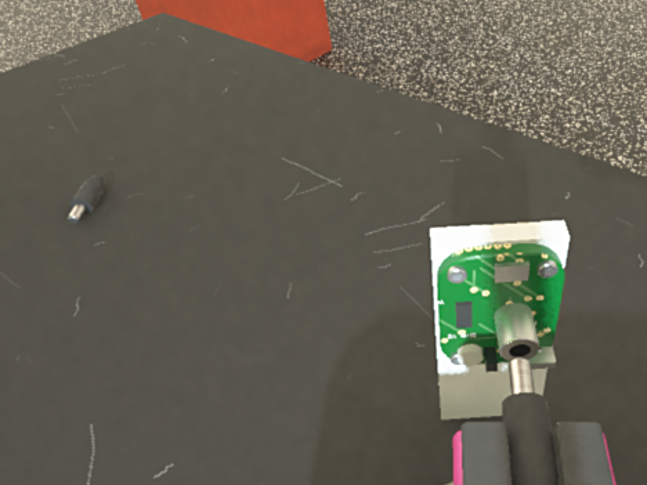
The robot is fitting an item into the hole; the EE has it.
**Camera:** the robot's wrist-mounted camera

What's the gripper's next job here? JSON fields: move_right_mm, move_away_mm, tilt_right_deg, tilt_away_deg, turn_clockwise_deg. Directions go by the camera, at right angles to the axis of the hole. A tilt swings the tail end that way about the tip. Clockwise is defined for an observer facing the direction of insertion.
{"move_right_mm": 0.7, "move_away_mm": 9.4, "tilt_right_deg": 3, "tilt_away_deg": 0, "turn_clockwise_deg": 0}

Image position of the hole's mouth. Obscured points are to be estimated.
[519, 350]

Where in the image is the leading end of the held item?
[519, 362]

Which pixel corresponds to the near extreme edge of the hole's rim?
[518, 344]

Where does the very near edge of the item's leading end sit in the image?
[518, 358]

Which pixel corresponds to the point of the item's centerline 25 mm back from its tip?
[531, 465]

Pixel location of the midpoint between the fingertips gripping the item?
[528, 436]

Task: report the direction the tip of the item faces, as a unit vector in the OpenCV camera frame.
[0.00, -0.66, 0.75]

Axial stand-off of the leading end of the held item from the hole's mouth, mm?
9.6 mm

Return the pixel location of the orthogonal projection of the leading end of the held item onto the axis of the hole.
[526, 382]

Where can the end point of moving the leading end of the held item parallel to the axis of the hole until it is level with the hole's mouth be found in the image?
[513, 330]

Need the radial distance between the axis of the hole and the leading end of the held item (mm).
9.4 mm
